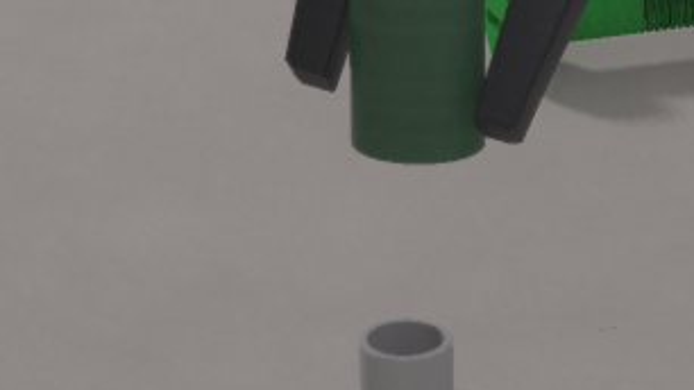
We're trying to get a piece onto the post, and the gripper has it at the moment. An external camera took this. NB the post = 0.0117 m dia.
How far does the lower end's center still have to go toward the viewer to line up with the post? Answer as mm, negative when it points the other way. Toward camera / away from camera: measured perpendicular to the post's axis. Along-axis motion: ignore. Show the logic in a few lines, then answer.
Lower end at (418,145), post at (405,338)
Gap along the axis ≈ 24.3 mm
Pushed straight on, it lands at (423,327)
Its miss has a component of 10.7 px away from the viewer
Scale that way ≈ 3.6 px/mm
Offset = 10.7 / 3.6 = 3.0 mm
So: +3.0
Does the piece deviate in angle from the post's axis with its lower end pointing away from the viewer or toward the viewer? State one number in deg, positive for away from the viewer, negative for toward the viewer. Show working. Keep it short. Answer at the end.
Lower end at (418,145)
10 mm back along its center line: (417,63)
If it were straight, that would be at (416,66)
The difference has a component of 3.4 px away from the viewer
At about 3.16 px/mm, that's 3.4 / 3.16 = 1.1 mm
Its back end leans asin(1.1 / 10) = 6° that way, so its lower end points toward the viewer
So: -6
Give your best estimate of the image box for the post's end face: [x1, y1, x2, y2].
[358, 317, 452, 359]
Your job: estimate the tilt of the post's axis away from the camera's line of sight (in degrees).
64°
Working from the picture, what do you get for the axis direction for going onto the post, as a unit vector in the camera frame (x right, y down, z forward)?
[-0.02, 0.85, 0.53]
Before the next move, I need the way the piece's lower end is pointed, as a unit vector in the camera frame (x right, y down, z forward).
[-0.03, 0.90, 0.43]
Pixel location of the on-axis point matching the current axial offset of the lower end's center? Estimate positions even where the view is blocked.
(399,155)
